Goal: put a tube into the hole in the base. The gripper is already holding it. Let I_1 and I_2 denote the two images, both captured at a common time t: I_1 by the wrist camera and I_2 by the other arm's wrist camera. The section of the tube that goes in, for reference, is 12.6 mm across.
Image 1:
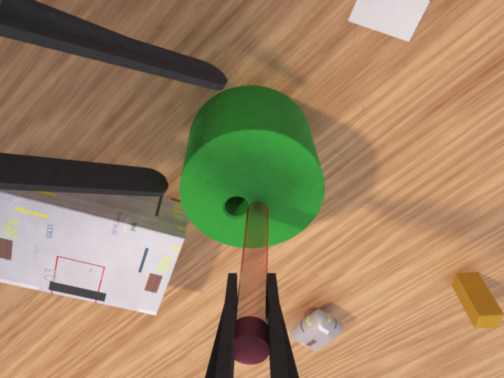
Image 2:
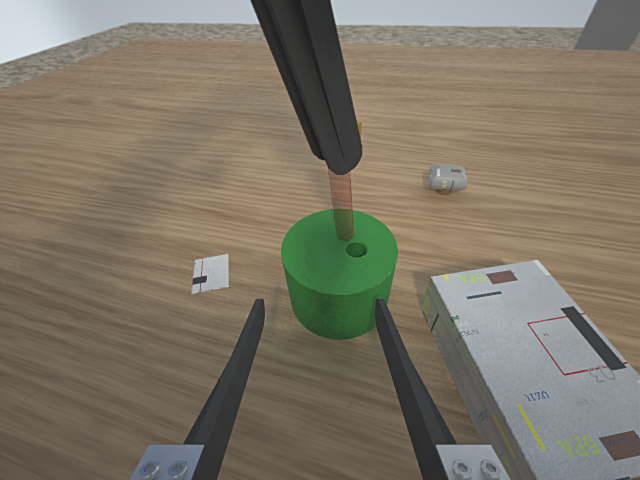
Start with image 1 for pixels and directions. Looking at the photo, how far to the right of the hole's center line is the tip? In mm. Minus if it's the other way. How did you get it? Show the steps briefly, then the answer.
Tip at (257, 210), hole at (237, 207)
Gap along the axis ≈ 4.5 mm
Pushed straight in, it lands at (257, 205)
Its miss has a component of 20.7 px to the right
Scale that way ≈ 1.71 px/mm
Offset = 20.7 / 1.71 = 12.1 mm
Answer: +12.1
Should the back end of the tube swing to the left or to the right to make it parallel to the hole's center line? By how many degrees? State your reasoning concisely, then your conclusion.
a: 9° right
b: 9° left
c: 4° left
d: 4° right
Tip at (257, 210)
50 mm back along its center line: (254, 262)
If it were straight, that would be at (261, 273)
The difference has a component of 6.9 px to the left
At about 2.09 px/mm, that's 6.9 / 2.09 = 3.3 mm
Its back end leans asin(3.3 / 50) = 4° that way, so its tip points to the right
Answer: d
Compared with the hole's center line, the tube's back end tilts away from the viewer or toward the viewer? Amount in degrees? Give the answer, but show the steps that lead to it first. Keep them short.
If it were straight, the tube would be seen about 38° from end-on
It's seen about 30° from end-on
Its back end leans 38 - 30 = 8° toward the viewer, so its tip points away from the viewer
Answer: toward, 8°
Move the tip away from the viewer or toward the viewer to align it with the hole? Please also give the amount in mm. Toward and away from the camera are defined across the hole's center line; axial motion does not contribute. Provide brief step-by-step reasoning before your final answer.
Image 1: tip at (257, 210), hole at (237, 207)
Image 2: tip at (345, 234), hole at (356, 248)
Let g be the gap along the axis, d the offset away from image 1's camera, and s the offset to the right in image 1
s ≈ 12.1 mm
In image 1 it looks 1.4 mm out along the axis: 0.61 g + 0.8 d - 0.03 s = 1.4
In image 2 it looks -8.4 mm across the axis (right is positive): 0.79 d - 0.61 s = -8.4
Solving: g = 4.6 mm, d = -1.3 mm
Answer: away, 1.3 mm
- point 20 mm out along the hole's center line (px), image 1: (236, 229)
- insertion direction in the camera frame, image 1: [-0.02, -0.57, 0.82]
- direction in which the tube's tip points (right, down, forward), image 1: [0.04, -0.46, 0.89]
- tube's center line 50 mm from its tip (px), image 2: (340, 183)
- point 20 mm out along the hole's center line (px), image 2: (357, 228)
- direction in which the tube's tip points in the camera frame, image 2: [0.13, 0.60, 0.79]
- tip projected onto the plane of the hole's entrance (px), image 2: (345, 239)
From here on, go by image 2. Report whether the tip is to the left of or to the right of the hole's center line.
left
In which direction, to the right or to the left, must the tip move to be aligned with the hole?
right
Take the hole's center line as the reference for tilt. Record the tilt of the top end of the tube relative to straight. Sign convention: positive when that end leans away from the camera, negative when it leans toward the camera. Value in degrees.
-8°
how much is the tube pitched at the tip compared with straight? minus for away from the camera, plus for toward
-8°
